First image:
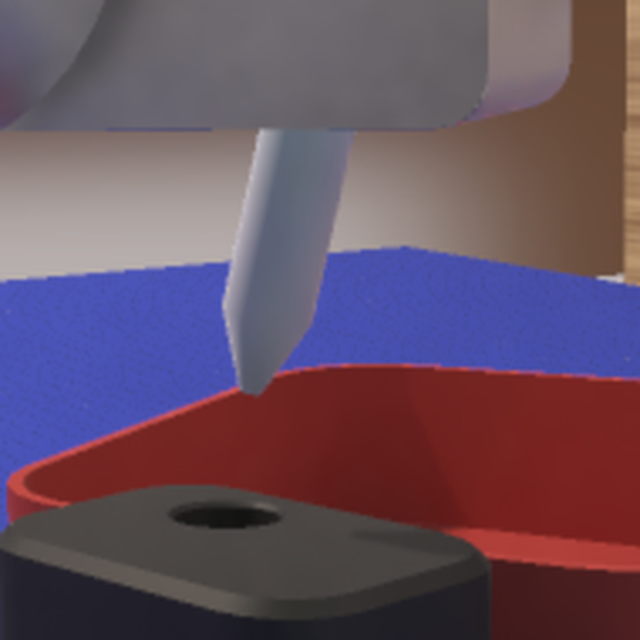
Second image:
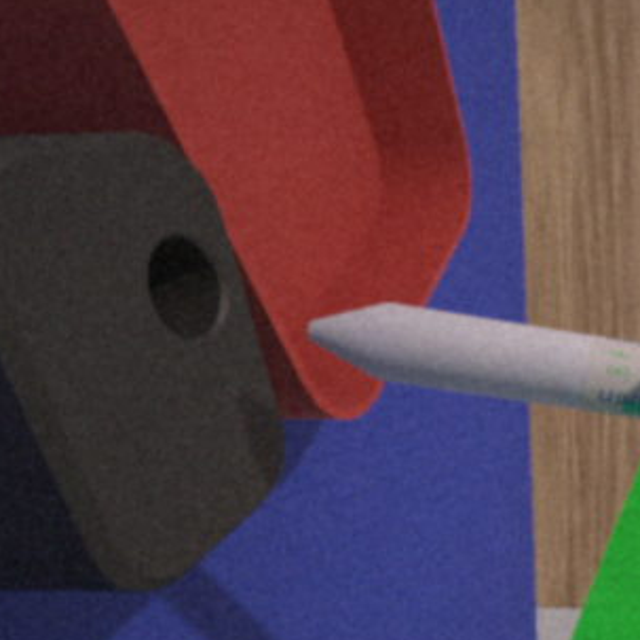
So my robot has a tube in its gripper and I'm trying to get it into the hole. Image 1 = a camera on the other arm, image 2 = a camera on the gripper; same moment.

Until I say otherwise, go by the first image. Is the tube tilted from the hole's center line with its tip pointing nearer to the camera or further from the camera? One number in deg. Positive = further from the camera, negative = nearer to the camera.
4
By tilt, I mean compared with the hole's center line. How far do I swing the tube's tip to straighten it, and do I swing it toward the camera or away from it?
4°, toward the camera
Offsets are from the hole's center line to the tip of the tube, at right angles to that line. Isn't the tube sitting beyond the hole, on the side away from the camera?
No
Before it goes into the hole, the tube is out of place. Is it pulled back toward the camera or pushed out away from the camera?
Pulled back
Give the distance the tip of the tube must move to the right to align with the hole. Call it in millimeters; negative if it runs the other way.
-3.4
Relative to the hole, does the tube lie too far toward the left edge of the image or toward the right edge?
It lies too far toward the right edge.
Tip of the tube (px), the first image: (250, 391)
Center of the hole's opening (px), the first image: (227, 513)
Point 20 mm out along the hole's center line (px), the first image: (224, 372)
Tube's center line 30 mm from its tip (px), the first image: (297, 175)
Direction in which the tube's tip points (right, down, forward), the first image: [-0.16, 0.95, 0.26]
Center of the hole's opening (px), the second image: (190, 288)
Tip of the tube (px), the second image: (311, 330)
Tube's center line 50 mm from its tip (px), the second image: (632, 380)
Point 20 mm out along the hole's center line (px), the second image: (317, 286)
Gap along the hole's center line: 18.3 mm
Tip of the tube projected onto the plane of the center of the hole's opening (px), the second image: (196, 331)
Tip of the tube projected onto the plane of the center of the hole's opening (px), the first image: (252, 523)
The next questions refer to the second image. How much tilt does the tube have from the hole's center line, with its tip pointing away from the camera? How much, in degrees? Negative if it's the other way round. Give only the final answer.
-9
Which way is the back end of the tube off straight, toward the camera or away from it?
Away from the camera, by 9°.
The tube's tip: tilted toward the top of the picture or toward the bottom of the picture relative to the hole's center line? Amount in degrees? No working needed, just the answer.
Up, 10 degrees
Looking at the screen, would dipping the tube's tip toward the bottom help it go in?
Yes
